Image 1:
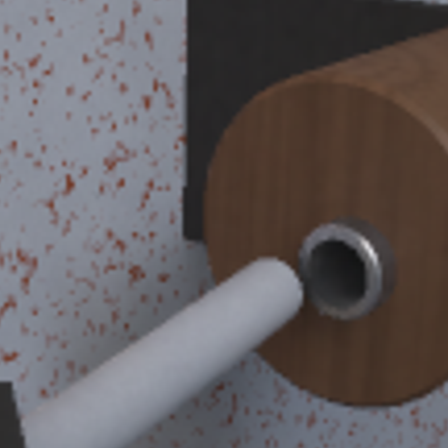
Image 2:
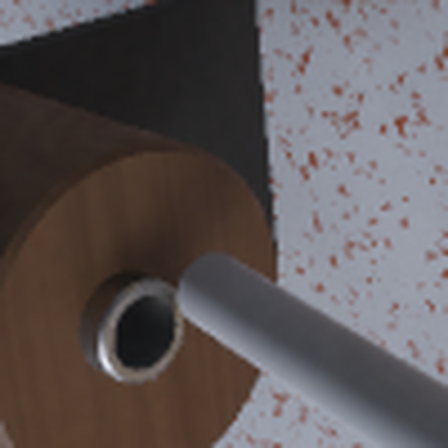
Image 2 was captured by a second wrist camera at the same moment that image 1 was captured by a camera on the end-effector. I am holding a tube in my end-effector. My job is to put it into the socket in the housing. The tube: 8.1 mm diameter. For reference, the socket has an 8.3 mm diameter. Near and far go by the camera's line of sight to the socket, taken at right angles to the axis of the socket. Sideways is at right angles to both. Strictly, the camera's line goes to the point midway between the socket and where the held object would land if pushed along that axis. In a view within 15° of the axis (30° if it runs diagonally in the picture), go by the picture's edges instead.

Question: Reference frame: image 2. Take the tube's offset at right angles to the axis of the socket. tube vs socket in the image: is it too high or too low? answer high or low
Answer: high
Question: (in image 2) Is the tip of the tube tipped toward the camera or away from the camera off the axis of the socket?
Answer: away
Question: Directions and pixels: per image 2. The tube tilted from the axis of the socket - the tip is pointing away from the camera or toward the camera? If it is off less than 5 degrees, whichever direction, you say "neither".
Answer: away
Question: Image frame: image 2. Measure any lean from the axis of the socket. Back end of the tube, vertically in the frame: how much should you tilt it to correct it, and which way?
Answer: 6°, up
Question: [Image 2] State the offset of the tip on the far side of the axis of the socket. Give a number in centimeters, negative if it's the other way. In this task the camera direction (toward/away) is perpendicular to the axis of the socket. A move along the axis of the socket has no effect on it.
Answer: +0.38
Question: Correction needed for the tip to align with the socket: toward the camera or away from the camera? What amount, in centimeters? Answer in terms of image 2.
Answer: toward, 0.38 cm
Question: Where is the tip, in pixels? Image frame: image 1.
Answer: (270, 291)
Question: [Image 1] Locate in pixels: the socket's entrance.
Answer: (337, 274)
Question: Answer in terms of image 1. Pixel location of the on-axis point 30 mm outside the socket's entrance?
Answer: (178, 355)
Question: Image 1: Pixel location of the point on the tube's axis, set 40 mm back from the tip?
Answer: (94, 420)
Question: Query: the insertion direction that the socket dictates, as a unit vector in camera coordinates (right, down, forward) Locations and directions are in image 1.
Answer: [0.74, -0.20, 0.65]
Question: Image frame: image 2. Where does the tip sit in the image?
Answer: (210, 288)
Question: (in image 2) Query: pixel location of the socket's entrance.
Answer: (145, 333)
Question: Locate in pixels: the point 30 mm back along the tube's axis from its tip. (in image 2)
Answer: (373, 392)
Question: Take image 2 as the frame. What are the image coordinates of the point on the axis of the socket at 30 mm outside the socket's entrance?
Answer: (341, 424)
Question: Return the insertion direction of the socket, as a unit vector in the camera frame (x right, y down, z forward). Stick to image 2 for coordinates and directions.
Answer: [-0.76, -0.19, 0.63]
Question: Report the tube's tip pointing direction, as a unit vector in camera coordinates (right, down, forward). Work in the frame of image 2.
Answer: [-0.64, -0.24, 0.73]
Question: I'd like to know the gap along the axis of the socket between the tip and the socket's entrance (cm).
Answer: 0.25 cm
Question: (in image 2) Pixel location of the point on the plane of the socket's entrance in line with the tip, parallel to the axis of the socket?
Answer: (195, 282)
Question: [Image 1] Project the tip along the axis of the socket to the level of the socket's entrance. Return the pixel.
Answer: (282, 285)
